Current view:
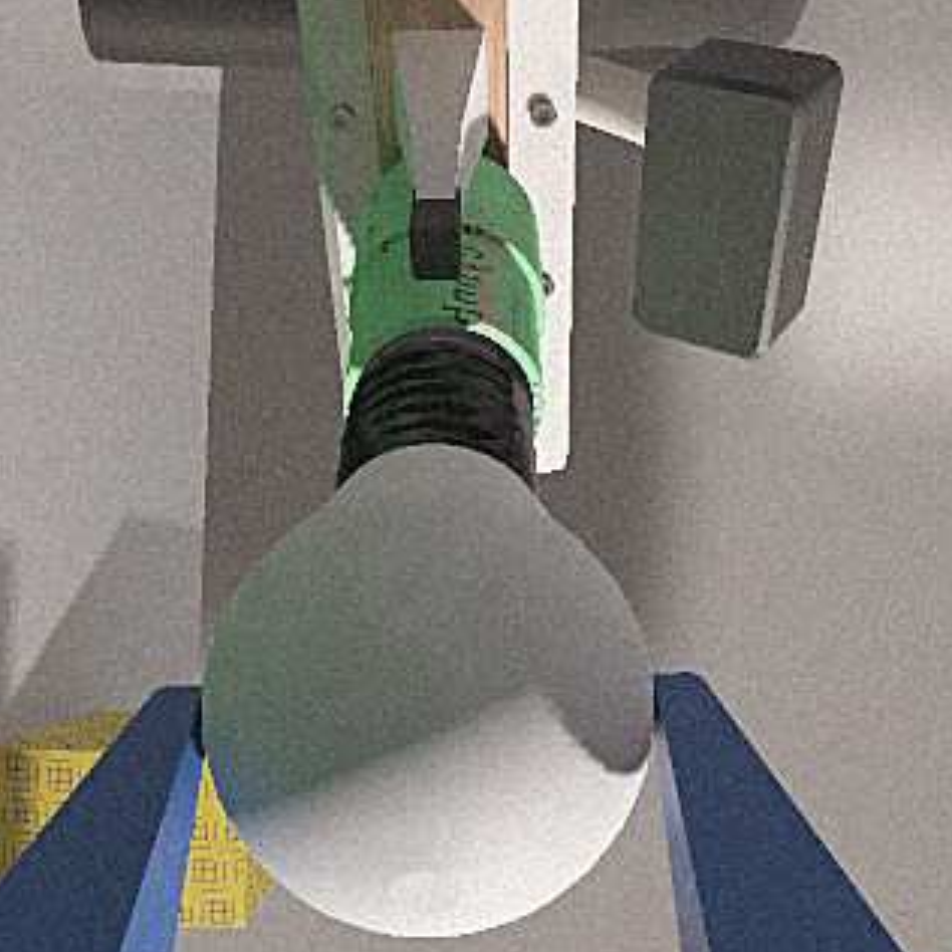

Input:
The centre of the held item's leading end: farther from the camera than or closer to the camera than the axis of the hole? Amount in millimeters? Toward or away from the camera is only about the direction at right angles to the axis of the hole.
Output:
closer, 5.3 mm
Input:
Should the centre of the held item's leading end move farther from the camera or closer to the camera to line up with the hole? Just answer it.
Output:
farther
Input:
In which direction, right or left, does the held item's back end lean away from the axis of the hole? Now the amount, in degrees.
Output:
0.0°
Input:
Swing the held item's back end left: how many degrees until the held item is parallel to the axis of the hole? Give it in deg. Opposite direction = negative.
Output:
0.0
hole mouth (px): (444, 406)
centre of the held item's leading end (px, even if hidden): (440, 416)
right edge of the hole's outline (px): (533, 410)
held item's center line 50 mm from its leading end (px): (431, 673)
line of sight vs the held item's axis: 32.8°
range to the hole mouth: 17.9 cm
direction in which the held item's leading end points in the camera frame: [-0.02, -0.67, 0.74]
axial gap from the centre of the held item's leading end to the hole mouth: 10.8 mm
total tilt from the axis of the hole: 0.0°
